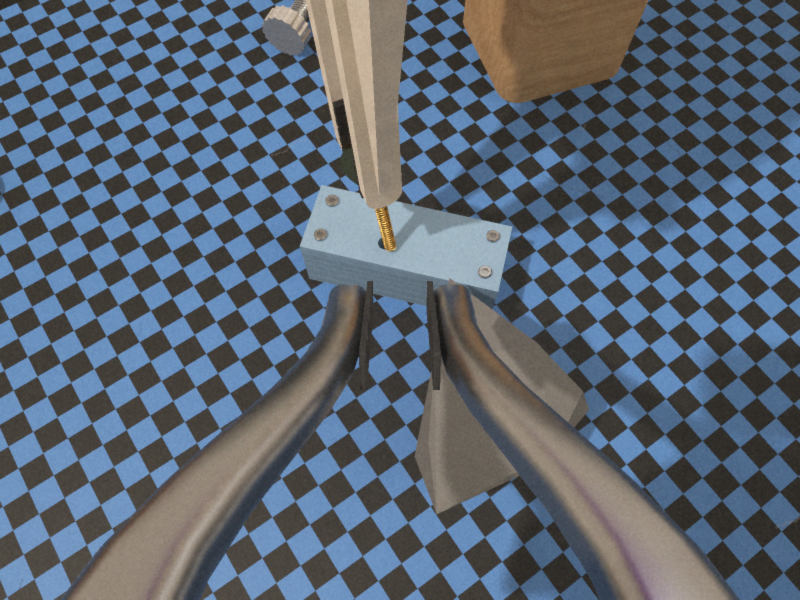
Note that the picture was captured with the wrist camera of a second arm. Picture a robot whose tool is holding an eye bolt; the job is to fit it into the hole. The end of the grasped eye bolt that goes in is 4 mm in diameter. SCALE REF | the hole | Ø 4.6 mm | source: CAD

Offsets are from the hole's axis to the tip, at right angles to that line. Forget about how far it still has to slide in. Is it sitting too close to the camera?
Yes

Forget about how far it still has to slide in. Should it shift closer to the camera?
No

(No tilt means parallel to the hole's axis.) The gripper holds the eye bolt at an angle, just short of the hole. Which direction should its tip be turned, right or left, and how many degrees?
Left, 7.0 degrees

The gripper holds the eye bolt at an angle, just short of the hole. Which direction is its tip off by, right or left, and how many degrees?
Right, 7.0 degrees

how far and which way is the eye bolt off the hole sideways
1.8 mm right

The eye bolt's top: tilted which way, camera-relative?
Away from the camera.

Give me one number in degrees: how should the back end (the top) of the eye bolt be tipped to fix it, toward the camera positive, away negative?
+9.0°
